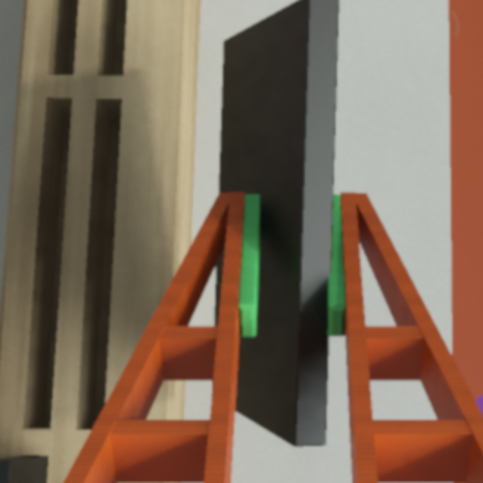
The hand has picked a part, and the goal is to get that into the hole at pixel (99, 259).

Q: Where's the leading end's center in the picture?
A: (230, 218)

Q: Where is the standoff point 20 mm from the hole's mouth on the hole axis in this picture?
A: (75, 237)

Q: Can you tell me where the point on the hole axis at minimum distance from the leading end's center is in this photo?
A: (85, 246)

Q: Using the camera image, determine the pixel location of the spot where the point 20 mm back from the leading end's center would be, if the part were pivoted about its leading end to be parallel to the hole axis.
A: (221, 189)

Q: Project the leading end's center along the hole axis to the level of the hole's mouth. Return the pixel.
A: (234, 232)

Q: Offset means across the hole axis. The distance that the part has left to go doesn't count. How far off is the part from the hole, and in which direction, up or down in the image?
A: 4.3 mm up

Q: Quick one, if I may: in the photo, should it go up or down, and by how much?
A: Down, 4.3 mm

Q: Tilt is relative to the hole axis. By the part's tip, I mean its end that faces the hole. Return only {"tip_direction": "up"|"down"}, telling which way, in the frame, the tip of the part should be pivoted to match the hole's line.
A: {"tip_direction": "down"}

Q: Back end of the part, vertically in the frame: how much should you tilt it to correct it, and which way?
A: 10°, up

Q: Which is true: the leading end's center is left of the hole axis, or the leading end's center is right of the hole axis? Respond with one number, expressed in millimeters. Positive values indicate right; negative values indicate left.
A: 21.2

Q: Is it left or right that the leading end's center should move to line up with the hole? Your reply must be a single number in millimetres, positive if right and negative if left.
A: -21.2

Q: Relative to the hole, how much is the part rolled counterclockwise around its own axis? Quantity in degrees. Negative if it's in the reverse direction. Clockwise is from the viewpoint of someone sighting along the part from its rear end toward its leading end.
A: 1
